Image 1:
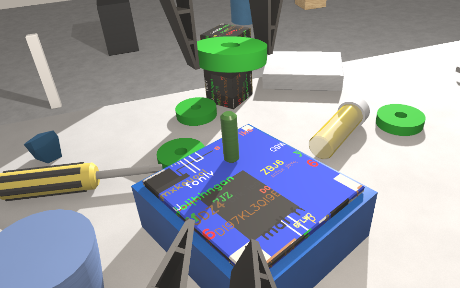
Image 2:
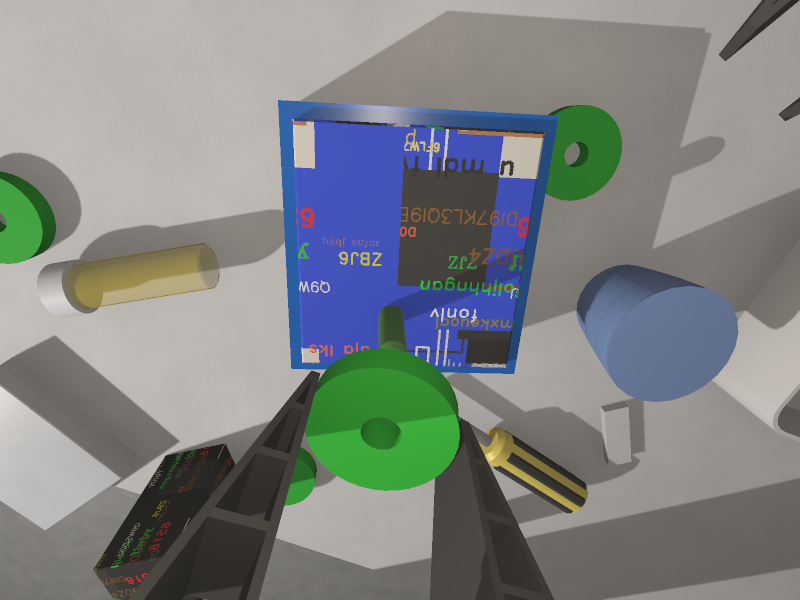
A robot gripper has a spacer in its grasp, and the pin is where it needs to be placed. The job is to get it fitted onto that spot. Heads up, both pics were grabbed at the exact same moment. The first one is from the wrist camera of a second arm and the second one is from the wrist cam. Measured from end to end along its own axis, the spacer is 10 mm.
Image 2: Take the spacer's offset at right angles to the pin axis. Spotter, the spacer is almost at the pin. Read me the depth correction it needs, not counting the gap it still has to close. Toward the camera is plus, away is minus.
-1.8 mm
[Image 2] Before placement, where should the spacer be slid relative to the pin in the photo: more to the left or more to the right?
It should be slid more to the right.
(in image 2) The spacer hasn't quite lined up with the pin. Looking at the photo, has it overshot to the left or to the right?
It has overshot to the left.
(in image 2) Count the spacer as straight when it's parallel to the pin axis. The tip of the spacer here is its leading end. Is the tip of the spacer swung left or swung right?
It's swung right.
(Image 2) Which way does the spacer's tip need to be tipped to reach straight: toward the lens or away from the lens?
Away from the lens, by 2.2°.
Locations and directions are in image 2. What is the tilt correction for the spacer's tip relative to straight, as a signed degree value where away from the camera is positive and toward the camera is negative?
+2.2°
